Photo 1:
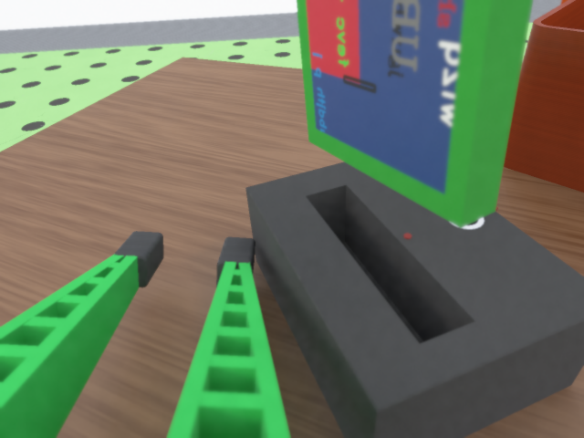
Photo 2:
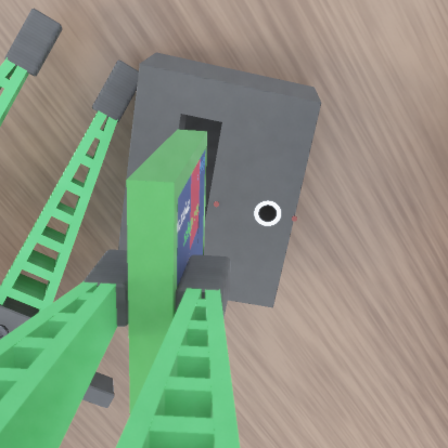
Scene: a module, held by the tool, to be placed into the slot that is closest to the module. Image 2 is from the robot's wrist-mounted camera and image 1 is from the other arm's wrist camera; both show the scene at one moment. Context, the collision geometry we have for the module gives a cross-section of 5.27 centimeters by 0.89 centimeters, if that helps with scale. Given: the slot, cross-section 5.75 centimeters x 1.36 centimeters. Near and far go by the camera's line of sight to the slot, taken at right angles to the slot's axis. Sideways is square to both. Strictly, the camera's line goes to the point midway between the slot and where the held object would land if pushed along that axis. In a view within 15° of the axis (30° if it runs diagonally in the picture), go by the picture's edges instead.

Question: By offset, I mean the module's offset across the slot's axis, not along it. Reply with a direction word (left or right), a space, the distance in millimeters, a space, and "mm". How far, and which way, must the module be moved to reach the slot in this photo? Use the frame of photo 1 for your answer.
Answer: left 0.7 mm
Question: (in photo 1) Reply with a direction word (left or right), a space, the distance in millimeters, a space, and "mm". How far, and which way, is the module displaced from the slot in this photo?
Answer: right 0.7 mm
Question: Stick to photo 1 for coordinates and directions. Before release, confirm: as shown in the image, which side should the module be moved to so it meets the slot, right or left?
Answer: Left
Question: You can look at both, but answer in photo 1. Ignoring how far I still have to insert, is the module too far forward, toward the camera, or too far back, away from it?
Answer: It's too far back.
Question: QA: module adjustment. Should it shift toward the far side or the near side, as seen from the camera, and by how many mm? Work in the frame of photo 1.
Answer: Near side, 3.7 mm
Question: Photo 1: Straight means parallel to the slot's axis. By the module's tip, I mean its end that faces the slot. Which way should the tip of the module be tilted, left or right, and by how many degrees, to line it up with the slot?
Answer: Left, 4 degrees
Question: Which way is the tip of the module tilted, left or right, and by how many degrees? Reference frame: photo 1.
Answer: Right, 4 degrees
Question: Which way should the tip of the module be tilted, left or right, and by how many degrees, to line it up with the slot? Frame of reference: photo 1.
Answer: Left, 4 degrees
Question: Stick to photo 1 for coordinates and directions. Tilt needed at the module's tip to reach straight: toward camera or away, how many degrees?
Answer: Away, 4°
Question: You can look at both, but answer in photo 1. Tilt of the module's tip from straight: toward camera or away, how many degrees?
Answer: Toward, 4°
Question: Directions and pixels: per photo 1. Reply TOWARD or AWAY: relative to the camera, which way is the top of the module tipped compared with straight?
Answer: AWAY
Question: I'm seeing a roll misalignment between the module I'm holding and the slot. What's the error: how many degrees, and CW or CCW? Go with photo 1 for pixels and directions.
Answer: 8° CCW
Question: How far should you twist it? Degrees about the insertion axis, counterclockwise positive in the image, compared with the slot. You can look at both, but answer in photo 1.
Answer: -8
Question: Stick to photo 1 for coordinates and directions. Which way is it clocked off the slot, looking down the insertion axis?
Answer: Counterclockwise
